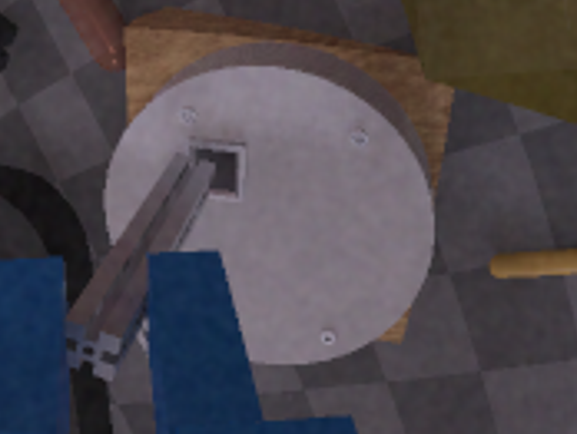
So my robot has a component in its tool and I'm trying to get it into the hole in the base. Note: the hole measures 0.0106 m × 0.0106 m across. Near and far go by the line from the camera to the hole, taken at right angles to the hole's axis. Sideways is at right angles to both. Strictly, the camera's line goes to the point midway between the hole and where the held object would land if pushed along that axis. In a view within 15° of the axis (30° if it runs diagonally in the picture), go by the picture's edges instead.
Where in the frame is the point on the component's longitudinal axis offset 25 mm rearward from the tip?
x=163, y=224
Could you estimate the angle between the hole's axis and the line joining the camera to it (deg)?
28
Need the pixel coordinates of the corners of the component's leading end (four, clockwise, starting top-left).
x=176, y=151, x=216, y=163, x=207, y=199, x=169, y=187
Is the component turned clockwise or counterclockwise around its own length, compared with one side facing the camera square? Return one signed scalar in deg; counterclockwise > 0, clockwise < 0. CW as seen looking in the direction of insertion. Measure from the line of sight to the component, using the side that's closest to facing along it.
16
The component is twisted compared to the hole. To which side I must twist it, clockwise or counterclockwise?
Counterclockwise
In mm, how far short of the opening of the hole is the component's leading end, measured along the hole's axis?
4.1 mm
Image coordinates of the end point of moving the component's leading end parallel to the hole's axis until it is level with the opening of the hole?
x=196, y=168
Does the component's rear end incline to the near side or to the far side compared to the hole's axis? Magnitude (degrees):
0 deg
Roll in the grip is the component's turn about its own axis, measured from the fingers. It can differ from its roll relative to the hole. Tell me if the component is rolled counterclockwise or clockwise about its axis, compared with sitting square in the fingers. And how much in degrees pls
10 deg clockwise
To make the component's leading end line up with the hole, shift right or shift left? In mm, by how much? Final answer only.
4.2 mm right
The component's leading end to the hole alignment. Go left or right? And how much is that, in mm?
4.2 mm right
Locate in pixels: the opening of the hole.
x=214, y=171
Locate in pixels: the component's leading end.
x=192, y=175
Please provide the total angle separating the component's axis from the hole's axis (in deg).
0
